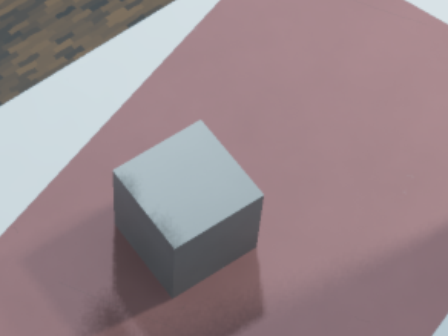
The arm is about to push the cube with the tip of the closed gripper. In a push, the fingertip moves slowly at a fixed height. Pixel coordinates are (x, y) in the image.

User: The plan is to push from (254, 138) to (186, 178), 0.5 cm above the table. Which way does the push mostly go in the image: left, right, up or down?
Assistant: left

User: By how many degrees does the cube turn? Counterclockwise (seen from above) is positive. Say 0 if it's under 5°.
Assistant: 6
